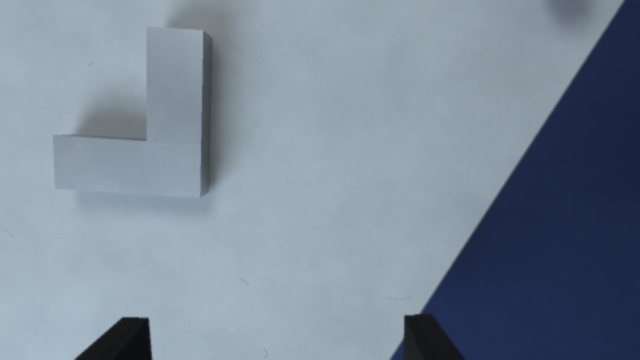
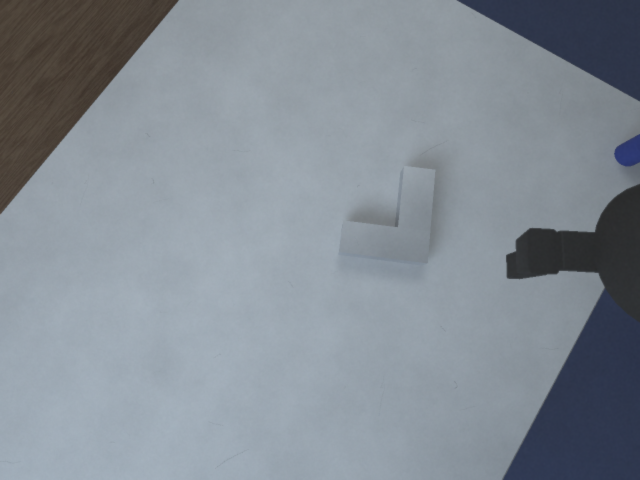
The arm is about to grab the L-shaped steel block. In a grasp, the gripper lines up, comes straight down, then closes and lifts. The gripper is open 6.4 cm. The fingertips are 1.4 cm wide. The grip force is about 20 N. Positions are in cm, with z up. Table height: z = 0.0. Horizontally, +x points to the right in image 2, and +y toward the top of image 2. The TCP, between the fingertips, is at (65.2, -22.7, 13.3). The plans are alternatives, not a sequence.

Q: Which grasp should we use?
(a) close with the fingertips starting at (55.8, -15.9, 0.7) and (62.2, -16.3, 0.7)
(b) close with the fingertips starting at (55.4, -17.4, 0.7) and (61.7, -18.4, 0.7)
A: (a)

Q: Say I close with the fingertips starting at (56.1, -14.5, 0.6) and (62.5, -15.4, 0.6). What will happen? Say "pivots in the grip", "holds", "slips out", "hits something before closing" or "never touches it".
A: holds

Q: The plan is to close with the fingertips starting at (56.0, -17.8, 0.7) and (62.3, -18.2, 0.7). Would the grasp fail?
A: Yes.

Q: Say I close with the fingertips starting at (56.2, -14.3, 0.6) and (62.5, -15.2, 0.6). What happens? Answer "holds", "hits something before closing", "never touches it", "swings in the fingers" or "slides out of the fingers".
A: holds

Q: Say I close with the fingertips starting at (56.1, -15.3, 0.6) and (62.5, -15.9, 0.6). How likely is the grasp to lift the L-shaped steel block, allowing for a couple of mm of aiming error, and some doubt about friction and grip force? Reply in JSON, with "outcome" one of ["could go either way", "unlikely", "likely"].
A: {"outcome": "likely"}

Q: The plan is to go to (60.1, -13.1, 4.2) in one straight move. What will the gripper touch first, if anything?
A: Nothing

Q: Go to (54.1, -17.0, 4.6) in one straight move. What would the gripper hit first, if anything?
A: Nothing

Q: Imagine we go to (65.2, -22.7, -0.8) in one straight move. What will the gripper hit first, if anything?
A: The table

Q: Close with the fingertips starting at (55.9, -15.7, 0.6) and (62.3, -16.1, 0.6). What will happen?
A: It's held firmly, and lifts cleanly.
